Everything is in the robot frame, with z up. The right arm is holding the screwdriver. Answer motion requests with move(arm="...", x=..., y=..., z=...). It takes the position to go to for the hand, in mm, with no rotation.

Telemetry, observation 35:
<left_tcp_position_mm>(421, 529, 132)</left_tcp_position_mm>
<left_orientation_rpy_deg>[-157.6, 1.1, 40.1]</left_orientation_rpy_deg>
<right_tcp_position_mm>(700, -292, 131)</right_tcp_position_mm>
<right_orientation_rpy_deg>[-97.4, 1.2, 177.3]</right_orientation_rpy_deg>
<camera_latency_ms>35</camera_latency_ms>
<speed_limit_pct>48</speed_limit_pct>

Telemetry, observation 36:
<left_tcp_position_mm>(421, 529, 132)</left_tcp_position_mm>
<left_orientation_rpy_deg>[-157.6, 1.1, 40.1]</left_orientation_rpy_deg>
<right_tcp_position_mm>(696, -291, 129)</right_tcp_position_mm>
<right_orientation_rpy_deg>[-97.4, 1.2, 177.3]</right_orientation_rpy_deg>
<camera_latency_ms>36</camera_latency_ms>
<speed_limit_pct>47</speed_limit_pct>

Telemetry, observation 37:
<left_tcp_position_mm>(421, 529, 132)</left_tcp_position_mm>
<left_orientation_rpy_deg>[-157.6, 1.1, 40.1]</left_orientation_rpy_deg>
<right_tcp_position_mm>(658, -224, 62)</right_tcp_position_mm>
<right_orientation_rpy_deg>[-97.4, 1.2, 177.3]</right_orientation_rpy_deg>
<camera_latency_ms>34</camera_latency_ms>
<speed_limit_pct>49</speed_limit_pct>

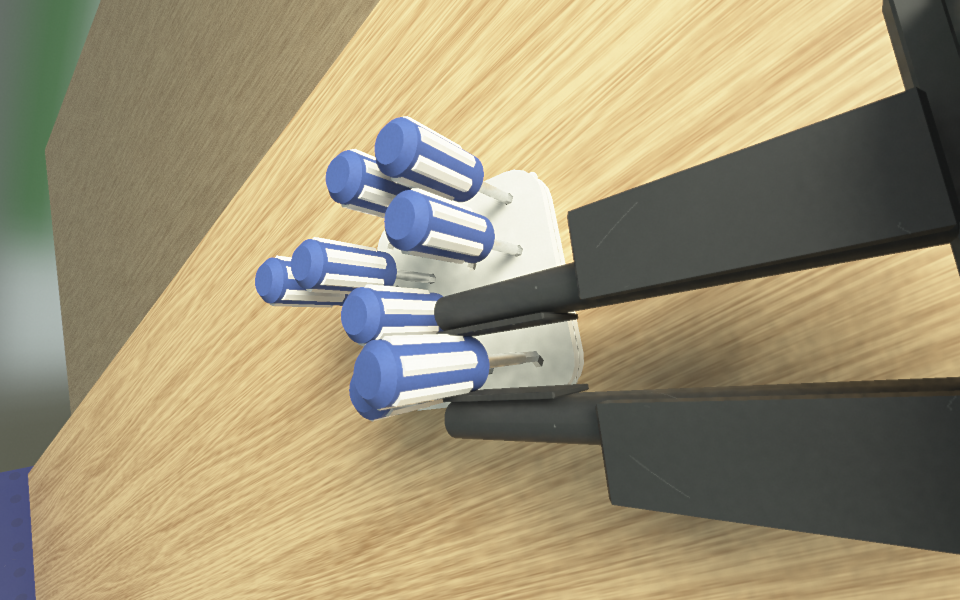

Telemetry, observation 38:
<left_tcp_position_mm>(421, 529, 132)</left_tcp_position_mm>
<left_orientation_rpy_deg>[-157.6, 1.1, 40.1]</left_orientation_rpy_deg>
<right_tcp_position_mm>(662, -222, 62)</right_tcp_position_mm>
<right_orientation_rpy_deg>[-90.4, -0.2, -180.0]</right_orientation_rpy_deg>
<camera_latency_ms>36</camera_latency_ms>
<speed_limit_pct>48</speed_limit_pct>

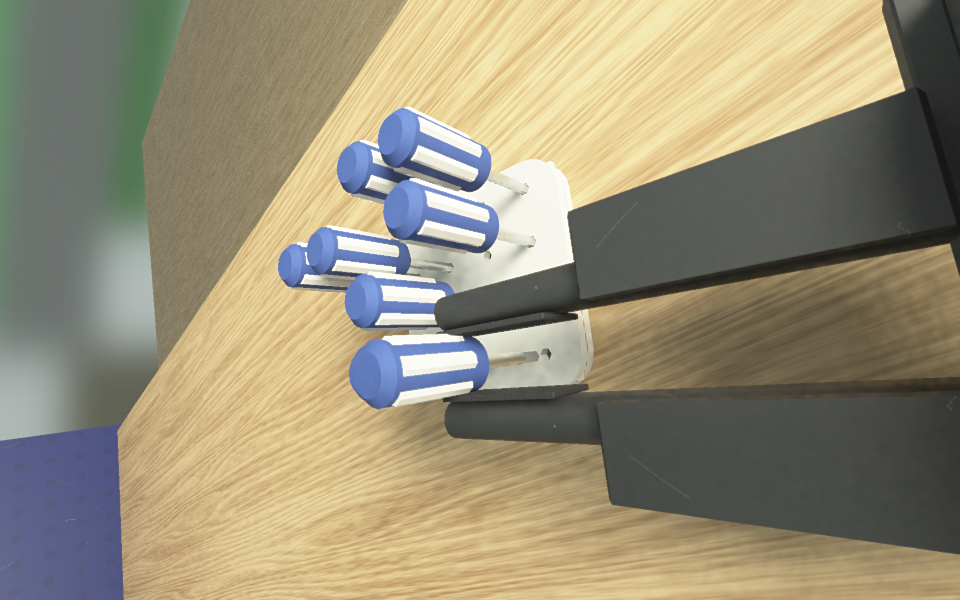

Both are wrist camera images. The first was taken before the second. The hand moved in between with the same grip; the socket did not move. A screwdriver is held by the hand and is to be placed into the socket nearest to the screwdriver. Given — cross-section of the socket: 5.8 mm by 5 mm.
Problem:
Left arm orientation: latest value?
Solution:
[-157.6, 1.1, 40.1]

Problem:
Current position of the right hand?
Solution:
(662, -222, 62)

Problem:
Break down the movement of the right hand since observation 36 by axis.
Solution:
(-34, 69, -67)
